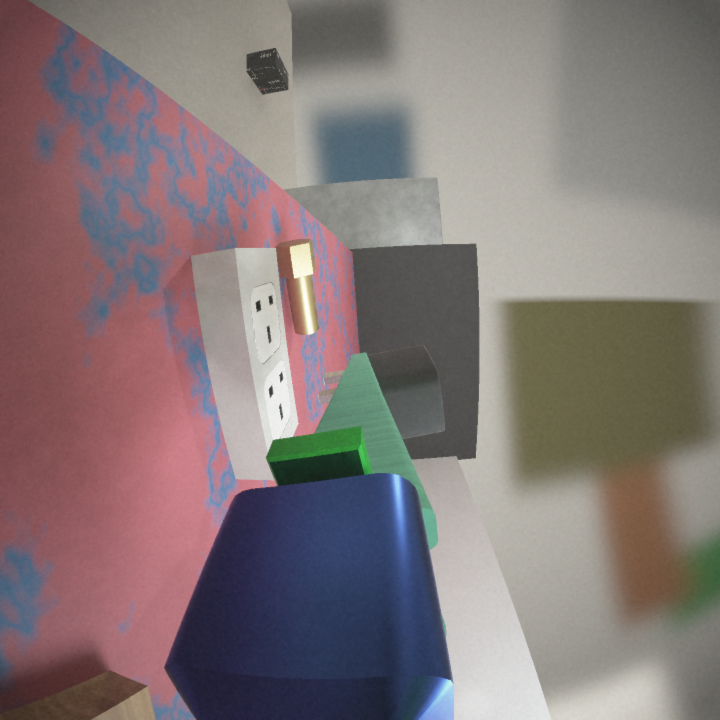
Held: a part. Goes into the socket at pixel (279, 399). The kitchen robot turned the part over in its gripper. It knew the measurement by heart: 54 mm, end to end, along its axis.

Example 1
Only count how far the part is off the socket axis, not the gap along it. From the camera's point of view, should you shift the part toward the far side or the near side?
The far side
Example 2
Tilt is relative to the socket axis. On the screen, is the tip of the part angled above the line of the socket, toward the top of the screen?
No
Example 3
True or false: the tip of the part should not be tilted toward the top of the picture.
False
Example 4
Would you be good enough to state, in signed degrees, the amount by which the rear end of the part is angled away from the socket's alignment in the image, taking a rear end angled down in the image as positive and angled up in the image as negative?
-7°
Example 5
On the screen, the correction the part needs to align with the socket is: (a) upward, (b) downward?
(a) upward
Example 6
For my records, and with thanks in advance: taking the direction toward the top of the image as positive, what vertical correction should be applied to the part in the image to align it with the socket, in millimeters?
+4 mm
